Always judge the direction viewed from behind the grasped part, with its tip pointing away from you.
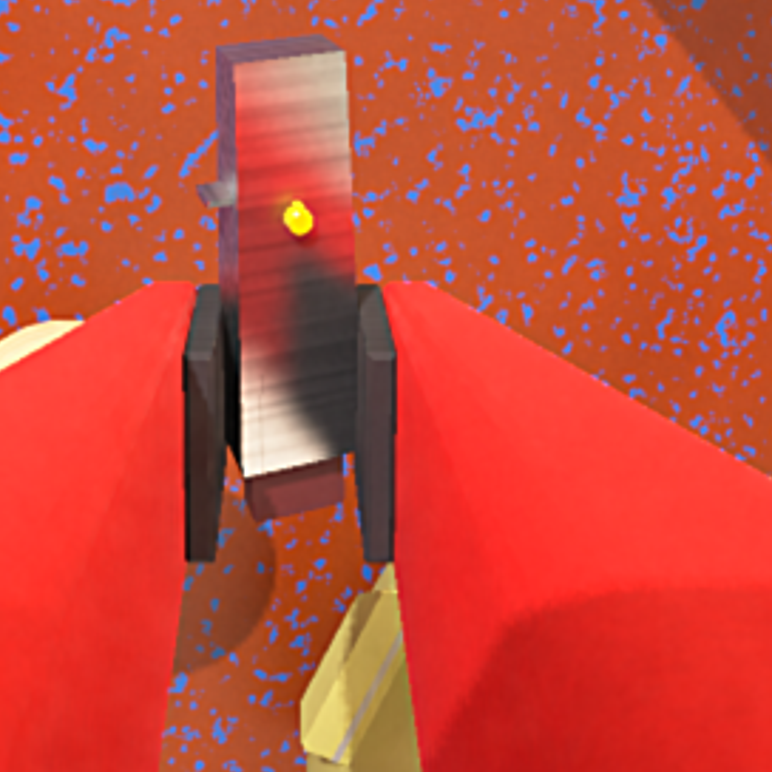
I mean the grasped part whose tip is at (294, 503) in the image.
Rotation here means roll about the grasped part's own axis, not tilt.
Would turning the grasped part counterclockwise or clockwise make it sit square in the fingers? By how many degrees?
clockwise, 18.5 degrees

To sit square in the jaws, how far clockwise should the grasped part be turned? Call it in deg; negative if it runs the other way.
18.5

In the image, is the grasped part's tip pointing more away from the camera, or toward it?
away
